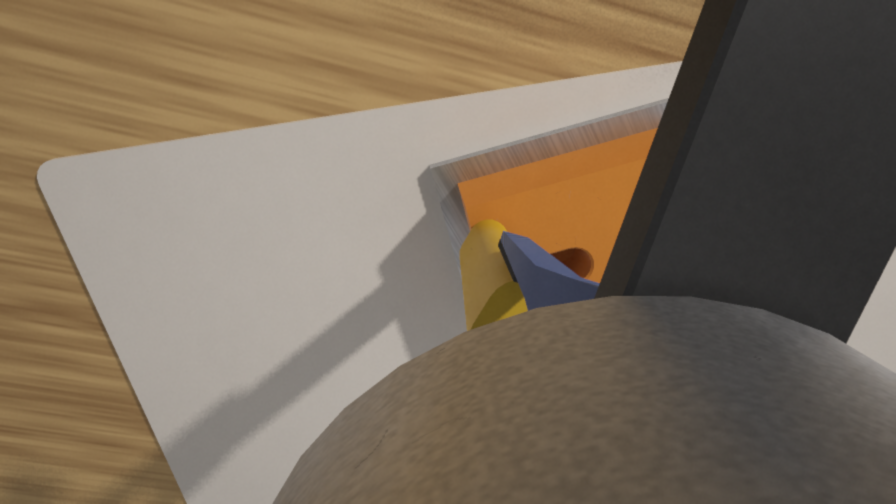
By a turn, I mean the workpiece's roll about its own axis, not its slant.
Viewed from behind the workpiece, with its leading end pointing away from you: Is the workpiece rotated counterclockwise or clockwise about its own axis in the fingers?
clockwise
